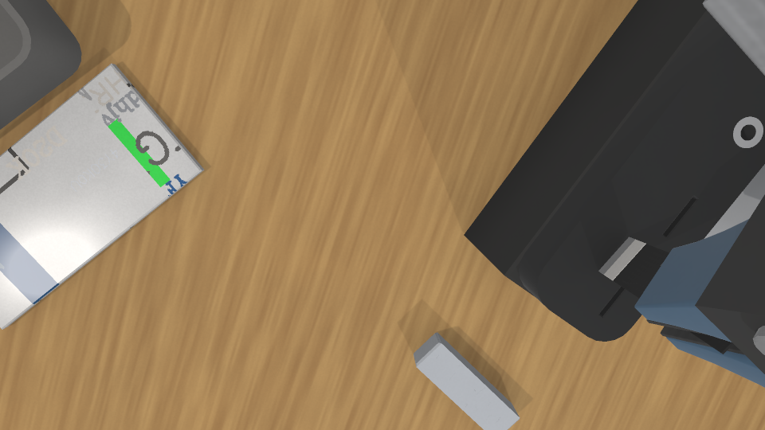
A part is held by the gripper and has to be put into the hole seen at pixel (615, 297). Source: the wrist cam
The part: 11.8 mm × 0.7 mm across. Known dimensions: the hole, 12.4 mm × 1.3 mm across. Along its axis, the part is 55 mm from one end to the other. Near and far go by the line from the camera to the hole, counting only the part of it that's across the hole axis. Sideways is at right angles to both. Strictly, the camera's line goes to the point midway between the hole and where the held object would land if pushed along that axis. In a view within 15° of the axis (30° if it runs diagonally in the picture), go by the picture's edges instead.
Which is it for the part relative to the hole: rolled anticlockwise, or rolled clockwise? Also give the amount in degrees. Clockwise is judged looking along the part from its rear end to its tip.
3° clockwise
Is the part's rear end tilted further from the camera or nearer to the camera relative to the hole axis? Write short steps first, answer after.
If it were straight, the part would be seen about 32° from end-on
It's seen about 23° from end-on
Its rear end leans 32 - 23 = 9° nearer to the camera, so its tip points further from the camera
Answer: nearer
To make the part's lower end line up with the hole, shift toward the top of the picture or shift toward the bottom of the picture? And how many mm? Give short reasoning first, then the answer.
Tip at [614, 254], hole at [615, 297]
Gap along the axis ≈ 0.5 mm
Pushed straight in, it lands at [613, 254]
Its miss has a component of 36.4 px toward the top of the picture
Scale that way ≈ 3.77 px/mm
Offset = 36.4 / 3.77 = 9.7 mm
Answer: 9.7 mm down
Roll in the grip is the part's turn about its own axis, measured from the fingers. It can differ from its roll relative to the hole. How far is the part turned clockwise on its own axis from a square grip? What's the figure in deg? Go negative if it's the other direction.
-5
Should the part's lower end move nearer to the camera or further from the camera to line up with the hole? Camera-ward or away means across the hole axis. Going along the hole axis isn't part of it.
further
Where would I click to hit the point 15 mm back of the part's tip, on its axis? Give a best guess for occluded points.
[638, 267]
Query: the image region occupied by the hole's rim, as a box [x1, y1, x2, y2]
[599, 277, 632, 316]
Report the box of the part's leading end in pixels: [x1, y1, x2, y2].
[598, 236, 631, 272]
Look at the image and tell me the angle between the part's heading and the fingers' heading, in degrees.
22
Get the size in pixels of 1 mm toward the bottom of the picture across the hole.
3.7
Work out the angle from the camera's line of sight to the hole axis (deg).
34
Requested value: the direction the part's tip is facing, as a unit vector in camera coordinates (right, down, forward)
[0.10, -0.11, 0.99]
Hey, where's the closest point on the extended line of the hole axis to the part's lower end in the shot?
[616, 298]
